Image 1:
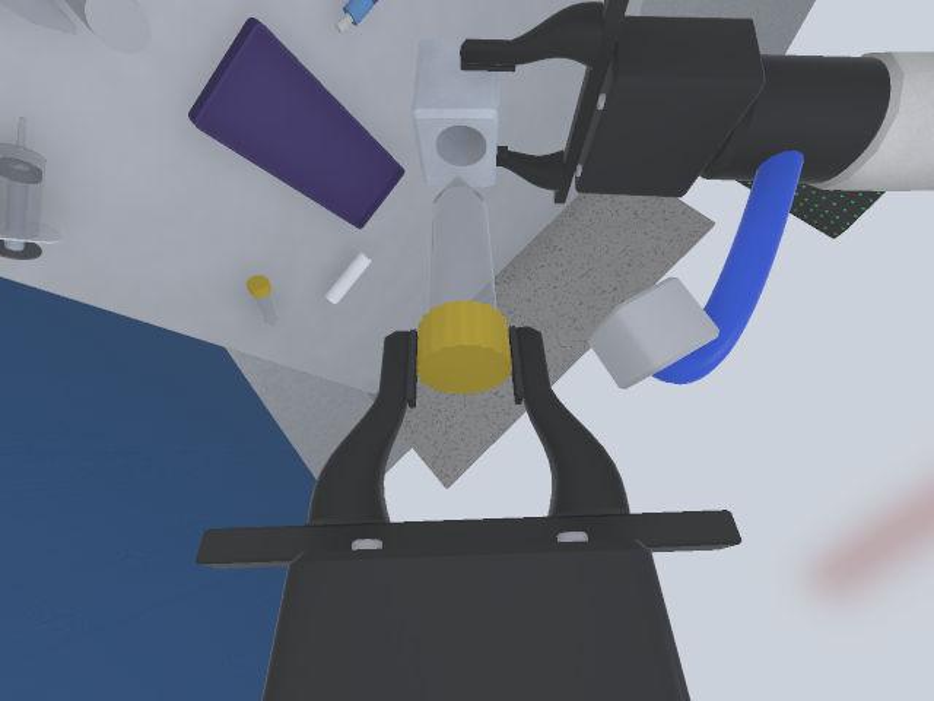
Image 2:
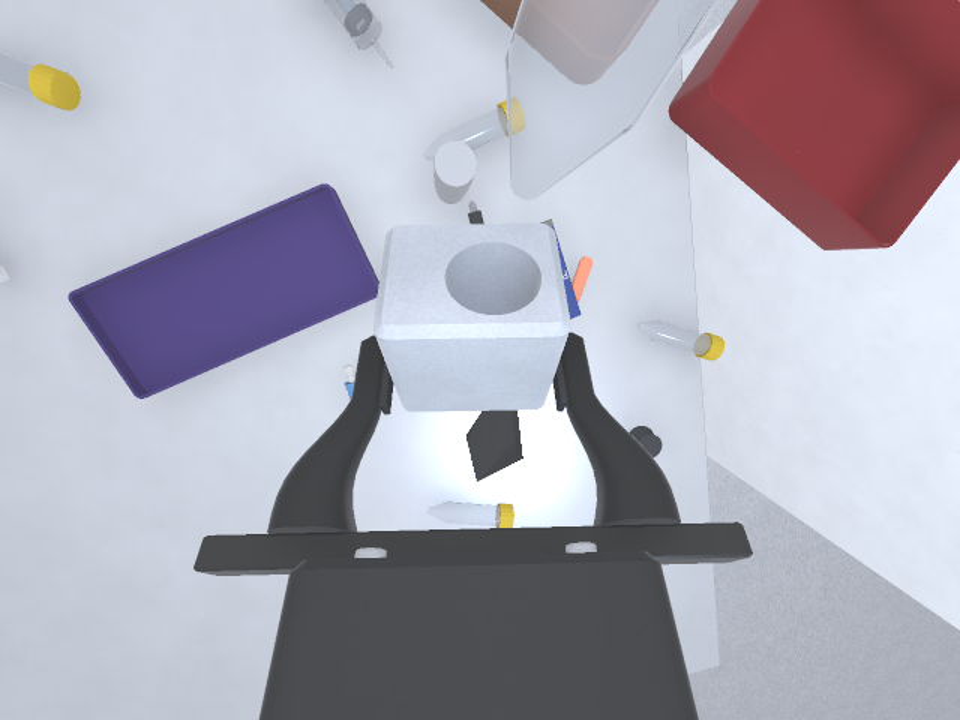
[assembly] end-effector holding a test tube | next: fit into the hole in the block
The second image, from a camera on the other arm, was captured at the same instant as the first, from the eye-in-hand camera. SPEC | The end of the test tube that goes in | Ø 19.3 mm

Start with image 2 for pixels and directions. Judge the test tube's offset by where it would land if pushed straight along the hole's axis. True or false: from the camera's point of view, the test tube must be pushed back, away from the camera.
False
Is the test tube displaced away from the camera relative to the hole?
Yes
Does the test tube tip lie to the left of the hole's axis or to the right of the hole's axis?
right
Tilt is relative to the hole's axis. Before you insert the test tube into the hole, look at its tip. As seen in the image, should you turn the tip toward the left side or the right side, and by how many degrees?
The right side, 17 degrees
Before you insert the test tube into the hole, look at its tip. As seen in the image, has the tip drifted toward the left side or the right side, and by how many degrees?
The left side, 17 degrees
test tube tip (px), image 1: (458, 182)
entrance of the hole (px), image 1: (461, 147)
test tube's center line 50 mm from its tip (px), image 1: (461, 281)
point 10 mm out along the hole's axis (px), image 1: (460, 167)
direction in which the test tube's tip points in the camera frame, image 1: [-0.03, -0.83, 0.56]
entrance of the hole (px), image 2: (493, 276)
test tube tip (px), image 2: (524, 189)
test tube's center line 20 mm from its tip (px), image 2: (585, 60)
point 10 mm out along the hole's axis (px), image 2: (495, 239)
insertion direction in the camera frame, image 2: [-0.01, 0.51, 0.86]
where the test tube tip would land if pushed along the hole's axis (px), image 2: (514, 275)
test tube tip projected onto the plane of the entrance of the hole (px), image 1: (460, 137)
